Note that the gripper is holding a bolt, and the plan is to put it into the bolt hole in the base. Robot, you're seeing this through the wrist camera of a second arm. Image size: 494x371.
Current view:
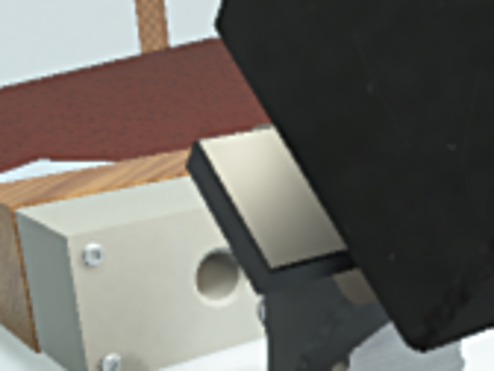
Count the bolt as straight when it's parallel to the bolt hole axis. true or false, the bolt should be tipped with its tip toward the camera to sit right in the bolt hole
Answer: true
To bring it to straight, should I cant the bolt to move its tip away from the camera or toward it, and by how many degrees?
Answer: Tip toward the camera, 5°
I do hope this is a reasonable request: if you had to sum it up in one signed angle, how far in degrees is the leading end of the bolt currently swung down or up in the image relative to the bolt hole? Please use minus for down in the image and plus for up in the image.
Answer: +3°
